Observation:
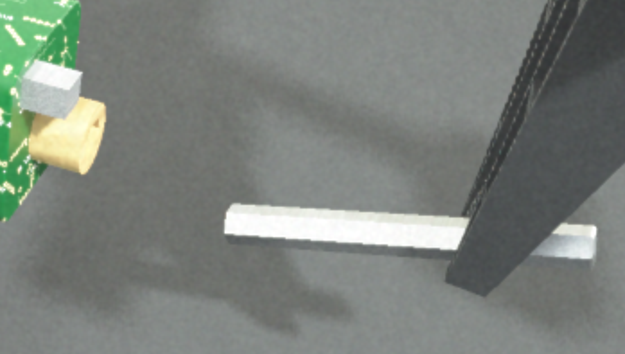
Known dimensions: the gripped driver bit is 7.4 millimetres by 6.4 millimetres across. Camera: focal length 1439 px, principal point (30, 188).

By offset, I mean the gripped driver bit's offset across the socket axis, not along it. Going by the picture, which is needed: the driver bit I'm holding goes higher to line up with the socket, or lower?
higher

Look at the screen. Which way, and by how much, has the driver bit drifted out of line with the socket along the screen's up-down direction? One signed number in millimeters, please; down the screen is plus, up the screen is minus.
+8.0 mm

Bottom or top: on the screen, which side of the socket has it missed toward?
bottom

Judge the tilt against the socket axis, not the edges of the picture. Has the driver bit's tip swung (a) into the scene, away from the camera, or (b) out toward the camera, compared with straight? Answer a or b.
a

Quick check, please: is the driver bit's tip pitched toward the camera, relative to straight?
No

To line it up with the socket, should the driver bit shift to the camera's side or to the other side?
the camera's side

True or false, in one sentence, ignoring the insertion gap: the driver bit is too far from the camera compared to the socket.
True, it is too far from the camera.

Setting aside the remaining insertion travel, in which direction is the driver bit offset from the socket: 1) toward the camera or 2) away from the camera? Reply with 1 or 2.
2

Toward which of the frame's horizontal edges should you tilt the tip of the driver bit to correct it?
Toward the top edge
